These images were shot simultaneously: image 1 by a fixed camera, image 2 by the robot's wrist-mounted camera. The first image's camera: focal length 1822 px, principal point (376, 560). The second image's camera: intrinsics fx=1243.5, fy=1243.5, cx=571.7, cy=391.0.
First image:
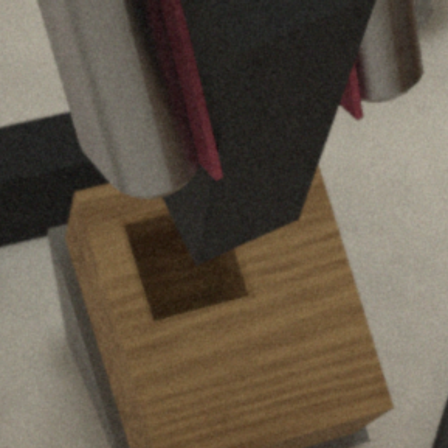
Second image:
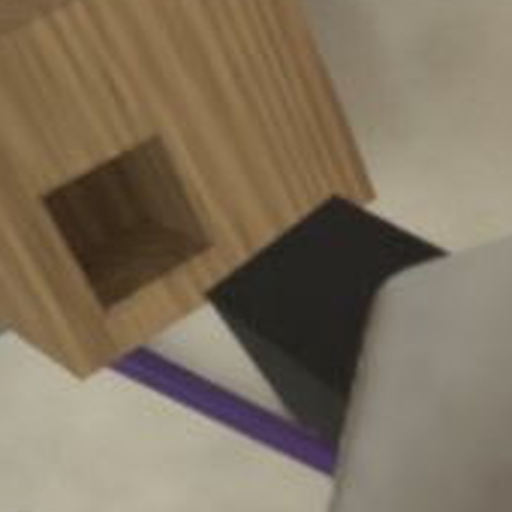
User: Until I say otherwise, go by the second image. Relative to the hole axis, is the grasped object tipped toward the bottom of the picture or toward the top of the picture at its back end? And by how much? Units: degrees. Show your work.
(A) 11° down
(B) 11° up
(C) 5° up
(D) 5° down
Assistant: Tip at (309, 303)
10 mm back along its center line: (351, 330)
If it were straight, that would be at (355, 324)
The difference has a component of 8.0 px toward the bottom of the picture
At about 8.81 px/mm, that's 8.0 / 8.81 = 0.9 mm
Its back end leans asin(0.9 / 10) = 5° that way, so its tip points toward the top of the picture
Final answer: D
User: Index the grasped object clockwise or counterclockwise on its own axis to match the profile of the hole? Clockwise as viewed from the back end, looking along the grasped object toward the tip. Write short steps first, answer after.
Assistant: Across its tip, its midline runs from (246, 353) to (370, 255)
Matched to the hole, that would run from (240, 344) to (375, 264)
So it's rolled about 9° counterclockwise
Final answer: clockwise
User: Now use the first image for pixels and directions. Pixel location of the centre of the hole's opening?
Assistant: (187, 259)
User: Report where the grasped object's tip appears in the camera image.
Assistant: (222, 191)
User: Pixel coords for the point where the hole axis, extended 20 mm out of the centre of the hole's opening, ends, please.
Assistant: (200, 234)
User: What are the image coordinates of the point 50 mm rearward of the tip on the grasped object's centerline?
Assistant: (246, 76)
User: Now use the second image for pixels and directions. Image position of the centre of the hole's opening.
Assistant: (134, 223)
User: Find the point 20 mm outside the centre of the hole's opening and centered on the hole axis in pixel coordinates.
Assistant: (196, 251)
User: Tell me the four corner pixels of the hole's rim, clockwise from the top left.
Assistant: (42, 198), (161, 134), (216, 247), (107, 312)
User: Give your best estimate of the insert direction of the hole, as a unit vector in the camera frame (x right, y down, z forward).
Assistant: [-0.66, -0.28, 0.69]
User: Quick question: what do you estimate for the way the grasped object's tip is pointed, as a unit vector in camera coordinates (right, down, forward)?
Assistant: [-0.62, -0.36, 0.70]
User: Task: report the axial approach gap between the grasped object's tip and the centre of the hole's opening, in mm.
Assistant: 49.9 mm
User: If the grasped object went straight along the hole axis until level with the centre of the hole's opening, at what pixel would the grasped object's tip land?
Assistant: (134, 224)
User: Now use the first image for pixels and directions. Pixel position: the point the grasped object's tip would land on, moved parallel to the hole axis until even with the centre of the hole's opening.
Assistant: (187, 259)
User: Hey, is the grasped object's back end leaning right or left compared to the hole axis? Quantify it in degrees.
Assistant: left, 4°
